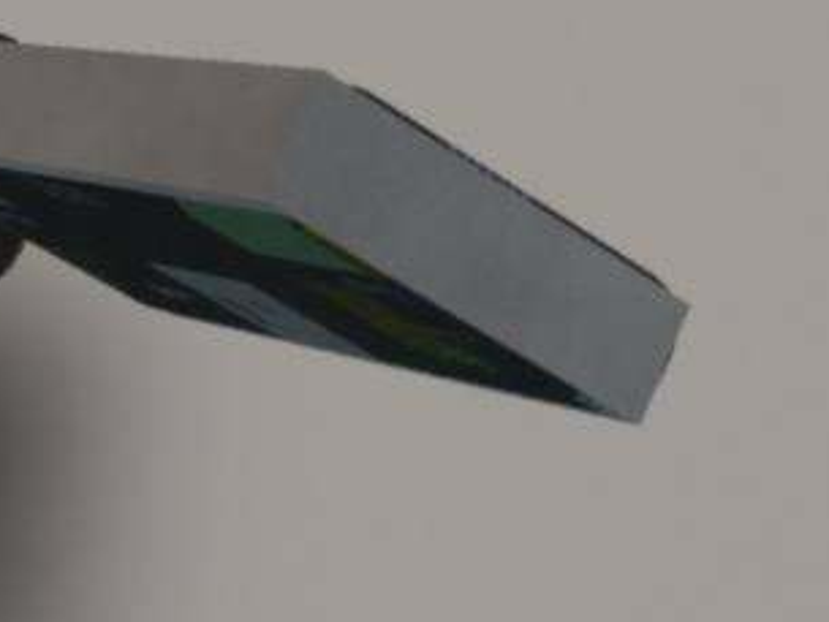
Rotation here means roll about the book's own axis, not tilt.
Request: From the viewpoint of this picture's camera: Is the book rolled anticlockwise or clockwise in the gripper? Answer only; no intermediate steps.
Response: Clockwise
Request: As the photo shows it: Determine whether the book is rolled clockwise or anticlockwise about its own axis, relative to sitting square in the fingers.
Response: Clockwise
